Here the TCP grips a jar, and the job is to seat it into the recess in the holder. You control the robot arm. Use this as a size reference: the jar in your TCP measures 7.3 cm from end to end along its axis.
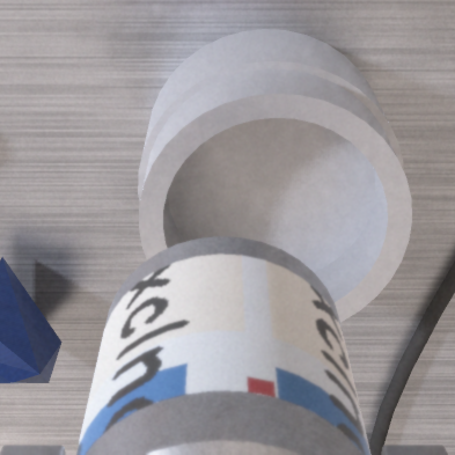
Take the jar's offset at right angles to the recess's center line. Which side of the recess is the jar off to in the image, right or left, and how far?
Left, 13 mm

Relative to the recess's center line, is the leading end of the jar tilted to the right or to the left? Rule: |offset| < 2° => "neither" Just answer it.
neither

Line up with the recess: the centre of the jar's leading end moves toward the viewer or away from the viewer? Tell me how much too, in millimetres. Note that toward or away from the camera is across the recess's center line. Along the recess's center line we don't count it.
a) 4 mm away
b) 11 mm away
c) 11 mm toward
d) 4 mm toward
d

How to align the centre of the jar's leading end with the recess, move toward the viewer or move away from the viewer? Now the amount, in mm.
4 mm toward

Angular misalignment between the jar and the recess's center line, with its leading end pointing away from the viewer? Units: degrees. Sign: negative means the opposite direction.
+1
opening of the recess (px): (275, 223)
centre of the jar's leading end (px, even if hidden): (223, 335)
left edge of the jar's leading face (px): (116, 341)
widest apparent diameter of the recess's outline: 225 px
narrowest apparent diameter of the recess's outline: 199 px
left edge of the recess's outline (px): (163, 229)
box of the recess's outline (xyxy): [163, 118, 387, 318]
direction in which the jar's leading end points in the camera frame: [0.00, -0.36, 0.93]
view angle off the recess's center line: 27°

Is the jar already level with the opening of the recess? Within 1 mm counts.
no
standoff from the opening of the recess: 41 mm
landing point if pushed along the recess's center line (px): (223, 240)
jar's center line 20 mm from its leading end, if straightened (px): (223, 399)
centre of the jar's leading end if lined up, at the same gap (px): (286, 316)
